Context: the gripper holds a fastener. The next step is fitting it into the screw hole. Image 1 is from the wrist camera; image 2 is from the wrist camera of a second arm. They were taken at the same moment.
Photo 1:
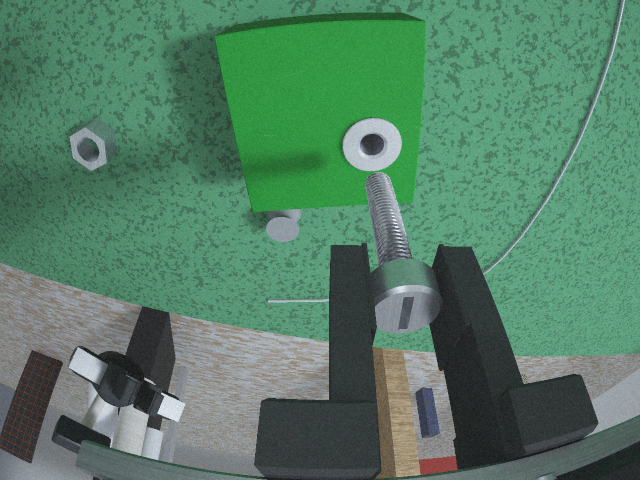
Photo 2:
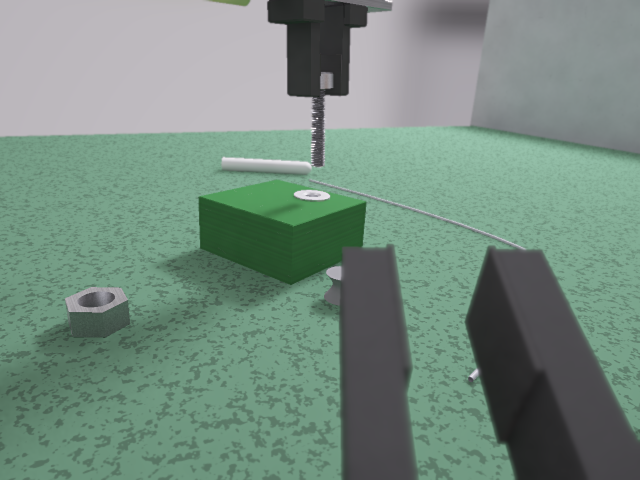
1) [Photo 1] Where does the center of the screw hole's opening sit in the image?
(372, 146)
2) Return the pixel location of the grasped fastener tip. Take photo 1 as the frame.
(377, 182)
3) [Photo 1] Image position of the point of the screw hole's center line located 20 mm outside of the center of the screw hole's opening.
(379, 170)
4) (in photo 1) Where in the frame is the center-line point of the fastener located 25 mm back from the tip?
(387, 223)
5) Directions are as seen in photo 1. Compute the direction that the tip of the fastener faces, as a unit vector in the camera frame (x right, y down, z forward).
[0.02, -0.65, 0.76]
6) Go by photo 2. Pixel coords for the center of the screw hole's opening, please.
(311, 194)
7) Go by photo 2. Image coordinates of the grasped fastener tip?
(317, 166)
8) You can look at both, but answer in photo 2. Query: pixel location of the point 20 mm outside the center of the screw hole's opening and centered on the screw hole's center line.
(313, 166)
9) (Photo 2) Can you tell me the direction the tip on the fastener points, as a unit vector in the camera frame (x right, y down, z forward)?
[-0.01, 0.94, 0.34]
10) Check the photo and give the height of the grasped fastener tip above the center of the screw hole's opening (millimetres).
21
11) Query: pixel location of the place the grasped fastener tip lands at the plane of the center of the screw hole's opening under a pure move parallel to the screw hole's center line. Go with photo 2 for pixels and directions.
(316, 196)
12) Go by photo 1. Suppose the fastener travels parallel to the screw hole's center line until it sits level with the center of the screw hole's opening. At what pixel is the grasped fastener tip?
(370, 155)
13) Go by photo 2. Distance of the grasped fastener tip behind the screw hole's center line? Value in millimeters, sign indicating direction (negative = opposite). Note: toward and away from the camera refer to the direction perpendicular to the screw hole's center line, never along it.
-3
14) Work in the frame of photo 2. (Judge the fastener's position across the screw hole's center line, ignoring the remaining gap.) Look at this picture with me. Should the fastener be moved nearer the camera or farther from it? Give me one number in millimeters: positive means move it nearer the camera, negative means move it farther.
-3 mm
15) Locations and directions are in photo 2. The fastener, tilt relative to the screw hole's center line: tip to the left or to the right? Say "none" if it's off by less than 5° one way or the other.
none
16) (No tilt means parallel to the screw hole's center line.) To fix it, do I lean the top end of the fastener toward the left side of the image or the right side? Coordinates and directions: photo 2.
Right side
